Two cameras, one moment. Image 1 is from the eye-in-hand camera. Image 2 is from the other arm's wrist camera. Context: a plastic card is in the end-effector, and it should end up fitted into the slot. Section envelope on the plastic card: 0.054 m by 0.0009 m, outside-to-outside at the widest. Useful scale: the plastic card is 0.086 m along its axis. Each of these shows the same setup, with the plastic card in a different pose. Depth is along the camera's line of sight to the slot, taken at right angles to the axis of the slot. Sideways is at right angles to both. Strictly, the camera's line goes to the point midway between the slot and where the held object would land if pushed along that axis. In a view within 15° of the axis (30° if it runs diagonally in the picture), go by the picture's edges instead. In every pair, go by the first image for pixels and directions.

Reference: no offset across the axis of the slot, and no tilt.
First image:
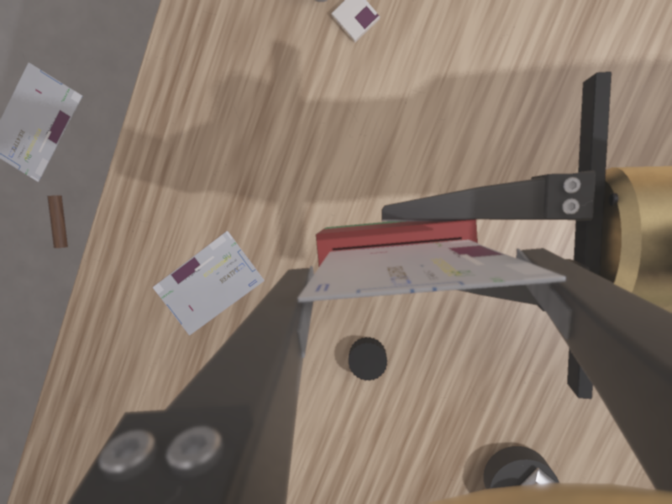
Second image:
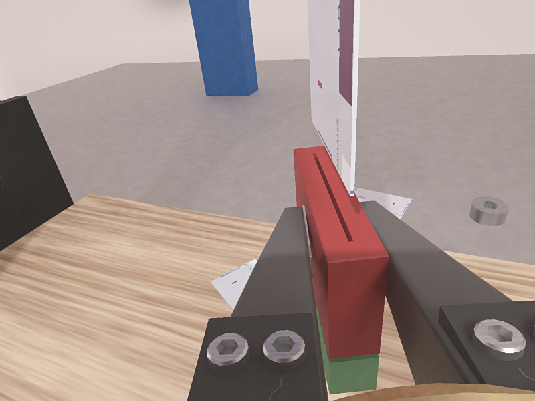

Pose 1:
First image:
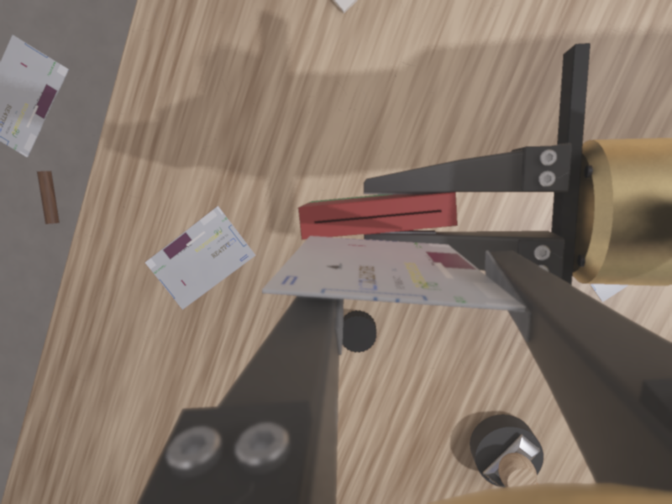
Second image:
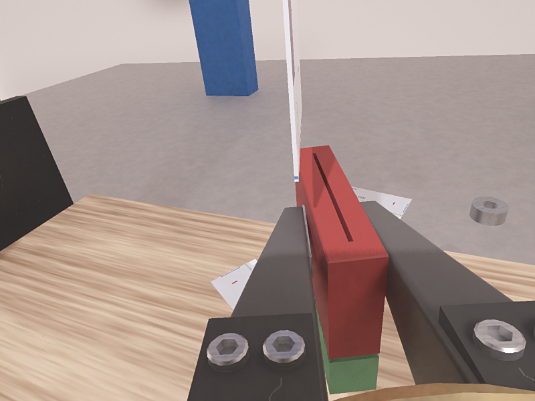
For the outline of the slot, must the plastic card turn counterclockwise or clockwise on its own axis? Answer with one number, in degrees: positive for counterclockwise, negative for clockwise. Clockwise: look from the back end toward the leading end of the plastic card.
9
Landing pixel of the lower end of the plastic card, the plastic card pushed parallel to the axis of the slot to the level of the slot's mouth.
[377, 235]

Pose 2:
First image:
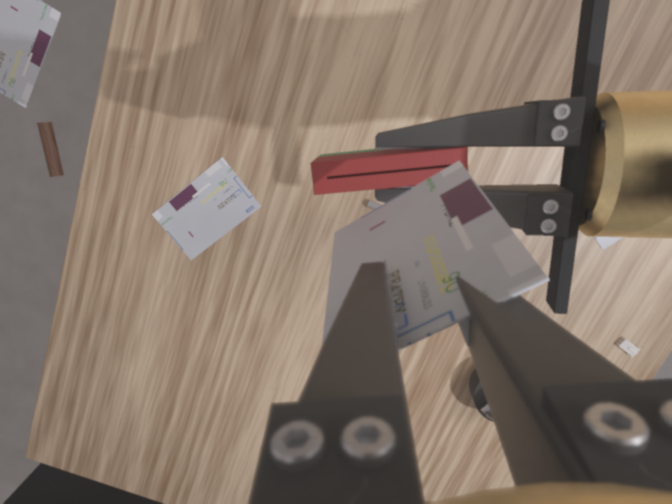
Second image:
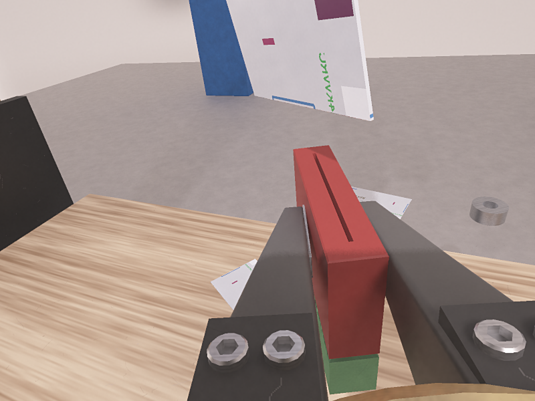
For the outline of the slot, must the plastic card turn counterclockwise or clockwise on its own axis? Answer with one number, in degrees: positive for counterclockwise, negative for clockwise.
-26
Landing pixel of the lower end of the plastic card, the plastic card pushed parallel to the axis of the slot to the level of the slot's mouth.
[390, 188]

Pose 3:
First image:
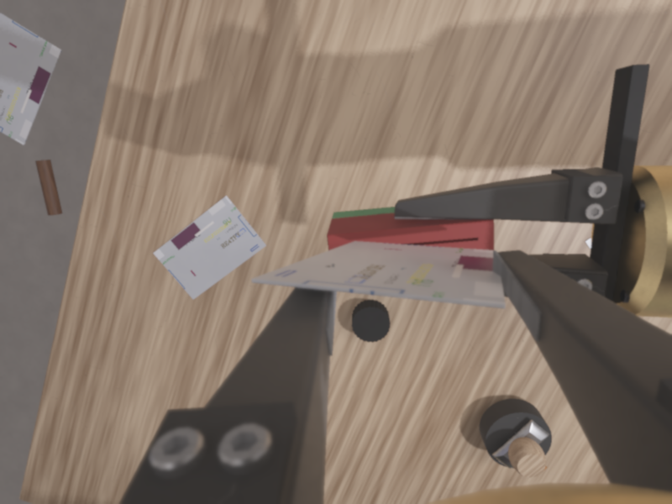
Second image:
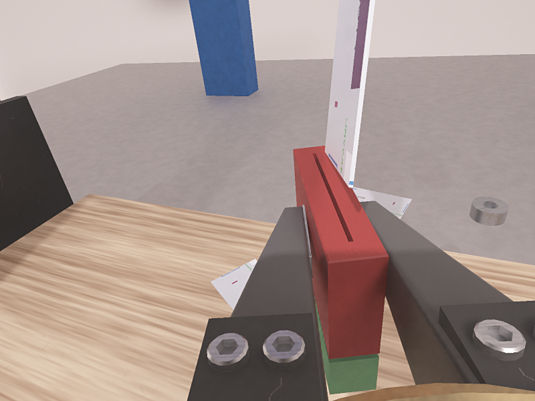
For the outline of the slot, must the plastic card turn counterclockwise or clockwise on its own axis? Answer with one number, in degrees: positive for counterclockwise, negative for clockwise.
6
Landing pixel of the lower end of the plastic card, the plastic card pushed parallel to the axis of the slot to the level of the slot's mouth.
[419, 240]

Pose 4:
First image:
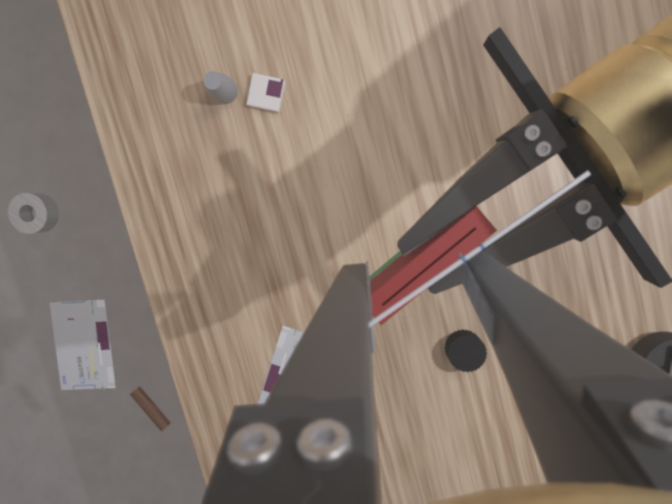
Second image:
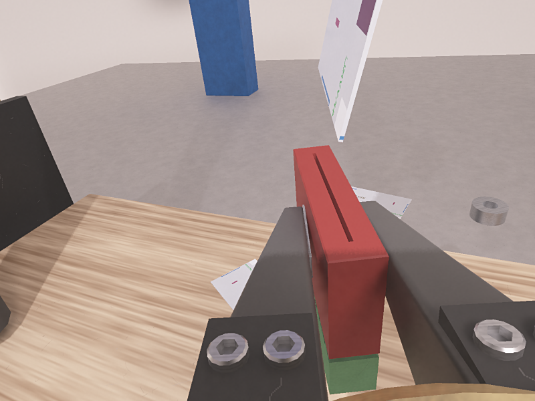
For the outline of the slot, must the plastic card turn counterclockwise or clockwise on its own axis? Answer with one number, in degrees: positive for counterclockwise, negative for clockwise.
5
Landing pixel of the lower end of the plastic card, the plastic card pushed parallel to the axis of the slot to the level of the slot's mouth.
[428, 267]

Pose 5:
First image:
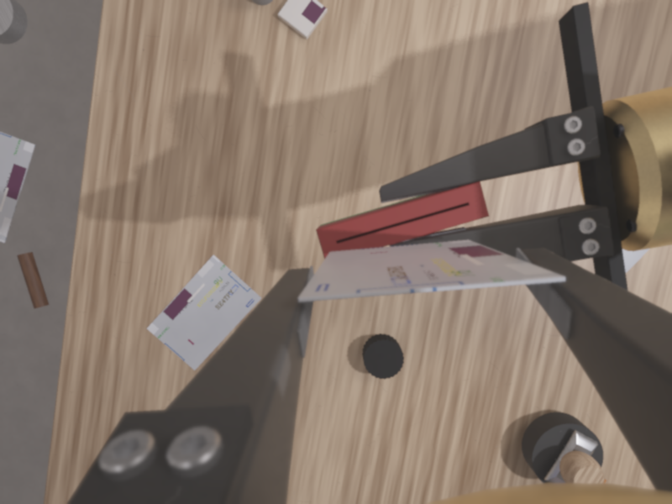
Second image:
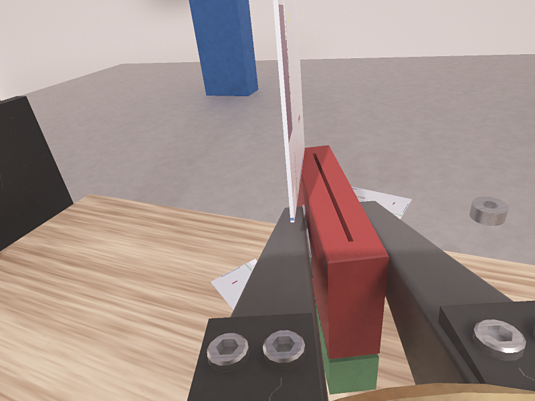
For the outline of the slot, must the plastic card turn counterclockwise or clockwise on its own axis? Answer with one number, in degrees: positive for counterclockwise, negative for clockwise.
11
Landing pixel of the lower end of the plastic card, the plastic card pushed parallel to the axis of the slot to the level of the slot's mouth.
[397, 246]
